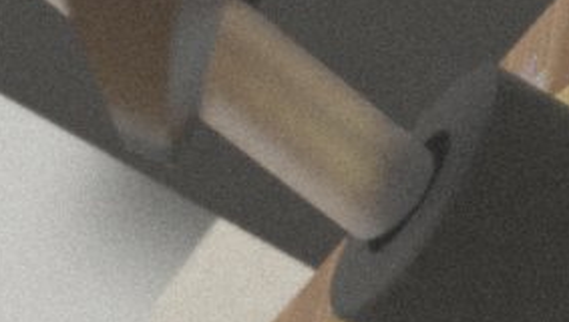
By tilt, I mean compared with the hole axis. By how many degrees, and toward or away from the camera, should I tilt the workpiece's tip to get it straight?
14 degrees, toward the camera.
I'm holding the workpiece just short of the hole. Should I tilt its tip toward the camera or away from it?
Toward the camera.
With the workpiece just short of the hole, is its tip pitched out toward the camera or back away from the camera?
Back away from the camera
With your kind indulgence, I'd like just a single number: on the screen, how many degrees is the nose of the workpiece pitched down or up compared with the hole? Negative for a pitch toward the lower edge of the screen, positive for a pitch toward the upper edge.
-8°
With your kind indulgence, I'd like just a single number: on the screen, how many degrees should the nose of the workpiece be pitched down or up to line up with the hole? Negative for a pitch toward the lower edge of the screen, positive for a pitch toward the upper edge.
+8°
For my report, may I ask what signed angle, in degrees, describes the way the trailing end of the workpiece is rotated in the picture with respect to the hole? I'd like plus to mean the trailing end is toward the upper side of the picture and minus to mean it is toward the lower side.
+8°
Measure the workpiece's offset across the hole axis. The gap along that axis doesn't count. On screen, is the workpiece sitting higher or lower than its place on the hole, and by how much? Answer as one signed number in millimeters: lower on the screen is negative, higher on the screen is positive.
-1.0 mm
